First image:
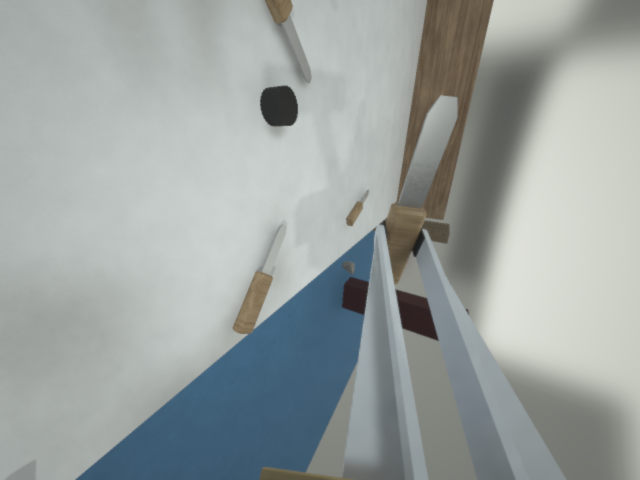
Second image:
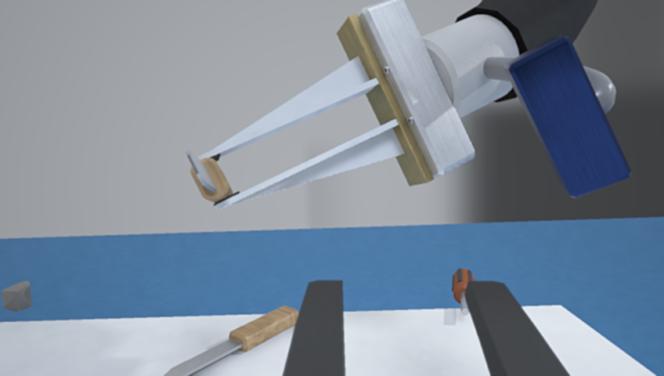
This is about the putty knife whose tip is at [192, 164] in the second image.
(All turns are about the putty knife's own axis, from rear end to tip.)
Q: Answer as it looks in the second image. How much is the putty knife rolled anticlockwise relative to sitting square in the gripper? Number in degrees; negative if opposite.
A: 0
